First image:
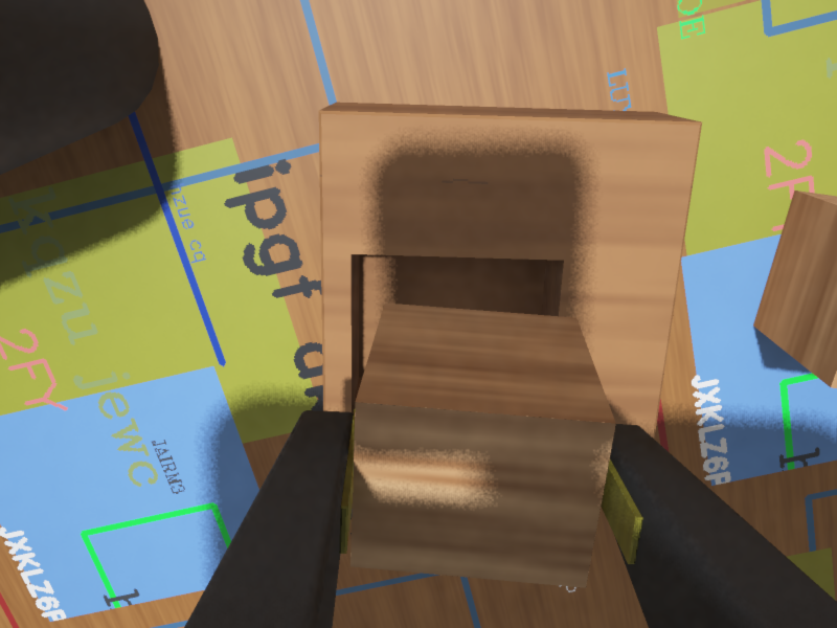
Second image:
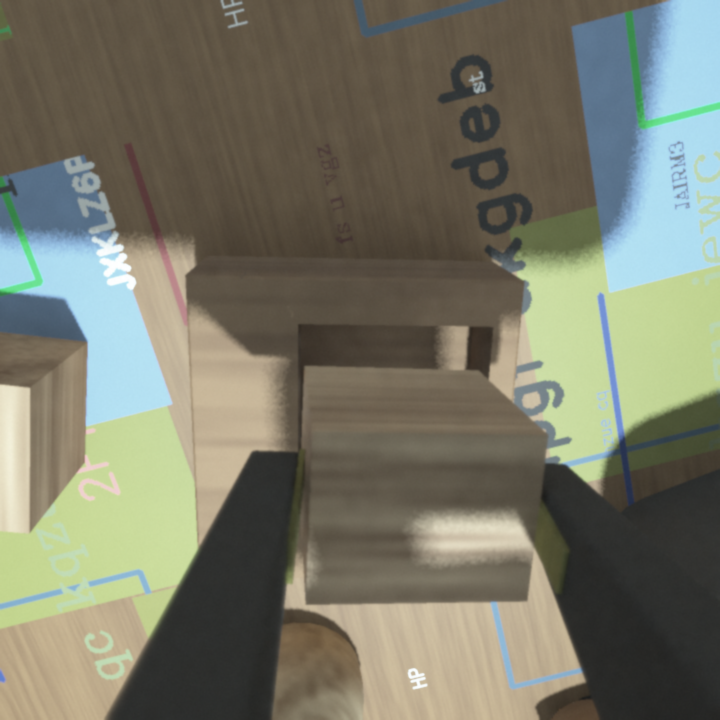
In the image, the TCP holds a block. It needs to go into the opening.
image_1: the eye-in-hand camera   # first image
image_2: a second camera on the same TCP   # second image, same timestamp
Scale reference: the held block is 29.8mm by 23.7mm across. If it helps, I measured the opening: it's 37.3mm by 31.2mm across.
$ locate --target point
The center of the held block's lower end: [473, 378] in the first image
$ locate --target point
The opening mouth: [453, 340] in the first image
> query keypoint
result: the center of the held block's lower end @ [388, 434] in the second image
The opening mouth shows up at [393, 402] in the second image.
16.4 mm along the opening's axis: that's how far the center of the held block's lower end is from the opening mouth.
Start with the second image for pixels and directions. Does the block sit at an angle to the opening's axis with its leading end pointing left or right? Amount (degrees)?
4° left
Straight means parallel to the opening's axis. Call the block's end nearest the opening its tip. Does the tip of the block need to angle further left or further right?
Further right
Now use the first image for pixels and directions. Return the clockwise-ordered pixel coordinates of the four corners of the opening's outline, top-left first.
[351, 254], [563, 260], [548, 420], [351, 414]
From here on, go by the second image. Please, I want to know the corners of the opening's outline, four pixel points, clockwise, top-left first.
[298, 324], [493, 326], [480, 475], [297, 475]
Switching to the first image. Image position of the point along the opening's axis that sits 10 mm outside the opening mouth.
[456, 361]
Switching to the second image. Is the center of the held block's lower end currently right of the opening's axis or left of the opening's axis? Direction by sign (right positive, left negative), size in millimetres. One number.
-2.4
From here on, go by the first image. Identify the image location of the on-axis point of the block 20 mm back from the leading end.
[474, 445]
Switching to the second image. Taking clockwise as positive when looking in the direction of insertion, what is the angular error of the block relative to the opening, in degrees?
2°
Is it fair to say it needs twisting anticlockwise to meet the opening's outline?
Yes
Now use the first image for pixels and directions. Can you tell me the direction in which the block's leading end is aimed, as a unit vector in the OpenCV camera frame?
[0.06, -0.37, 0.93]
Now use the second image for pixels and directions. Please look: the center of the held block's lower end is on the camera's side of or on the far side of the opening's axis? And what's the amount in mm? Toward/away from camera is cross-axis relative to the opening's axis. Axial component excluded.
0.9 mm to the camera's side
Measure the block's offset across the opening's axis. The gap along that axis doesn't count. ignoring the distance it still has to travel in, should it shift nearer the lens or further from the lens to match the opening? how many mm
further from the lens, 0.9 mm
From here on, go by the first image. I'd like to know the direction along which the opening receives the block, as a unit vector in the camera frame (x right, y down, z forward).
[0.01, -0.33, 0.94]
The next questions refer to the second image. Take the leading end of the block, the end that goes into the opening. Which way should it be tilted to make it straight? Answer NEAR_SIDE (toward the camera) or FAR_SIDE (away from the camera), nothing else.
NEAR_SIDE
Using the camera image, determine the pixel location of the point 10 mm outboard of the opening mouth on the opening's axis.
[398, 421]
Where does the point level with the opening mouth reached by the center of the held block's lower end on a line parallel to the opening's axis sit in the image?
[380, 402]
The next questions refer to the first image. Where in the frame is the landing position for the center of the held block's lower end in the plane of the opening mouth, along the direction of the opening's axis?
[467, 341]
